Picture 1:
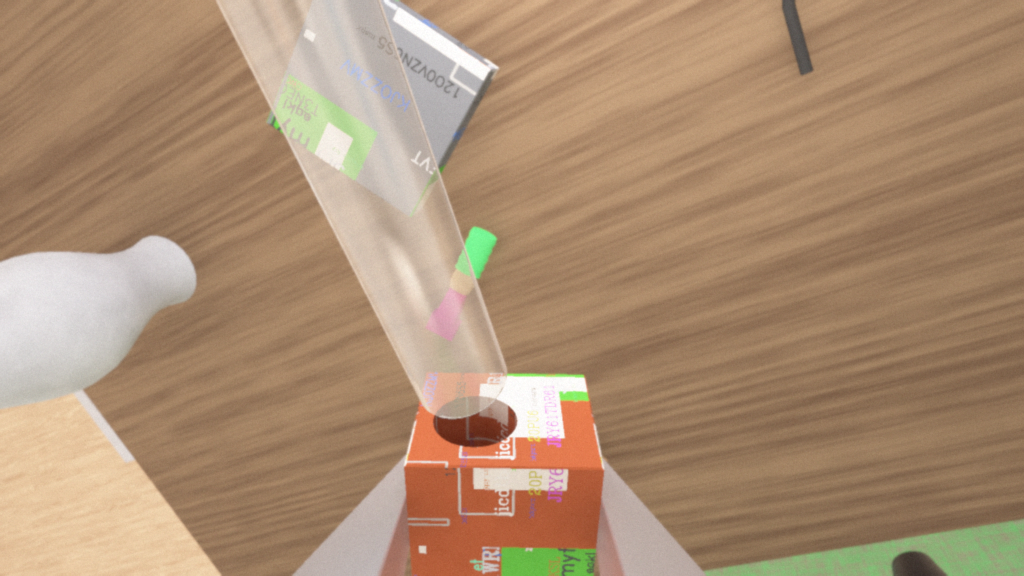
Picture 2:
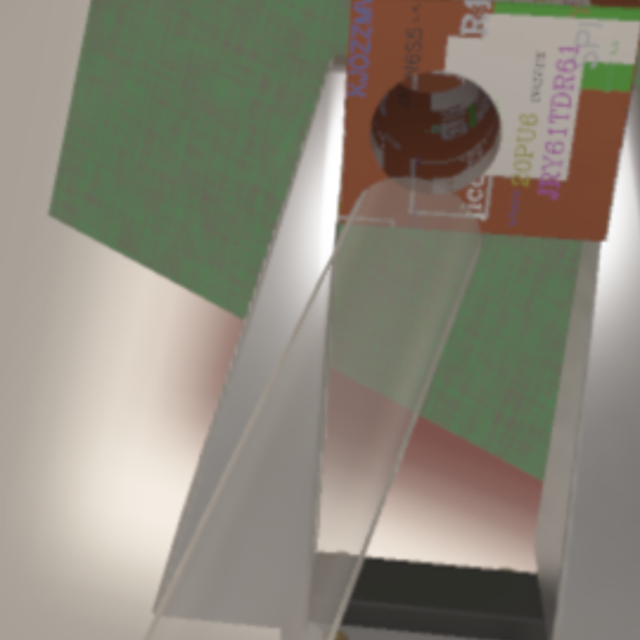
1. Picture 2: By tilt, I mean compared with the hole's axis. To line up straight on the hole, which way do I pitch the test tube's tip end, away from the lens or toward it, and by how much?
Away from the lens, 15.1°

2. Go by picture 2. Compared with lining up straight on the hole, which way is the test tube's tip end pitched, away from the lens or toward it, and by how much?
Toward the lens, 15.1°

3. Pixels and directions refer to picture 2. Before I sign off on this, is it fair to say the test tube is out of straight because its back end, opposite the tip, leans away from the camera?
Yes

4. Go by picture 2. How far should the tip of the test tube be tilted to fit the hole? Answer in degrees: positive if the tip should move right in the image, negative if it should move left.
-15.2°

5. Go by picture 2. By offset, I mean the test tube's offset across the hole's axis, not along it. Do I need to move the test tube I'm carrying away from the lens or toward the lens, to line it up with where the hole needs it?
I need to move it toward the lens.

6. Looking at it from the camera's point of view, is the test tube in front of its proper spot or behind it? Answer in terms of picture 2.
behind

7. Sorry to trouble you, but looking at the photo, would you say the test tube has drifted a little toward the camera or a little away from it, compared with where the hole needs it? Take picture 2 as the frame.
away

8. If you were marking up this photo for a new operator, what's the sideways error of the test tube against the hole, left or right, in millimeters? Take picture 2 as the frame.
Left, 3 mm

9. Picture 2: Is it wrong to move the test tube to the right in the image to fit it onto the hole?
No
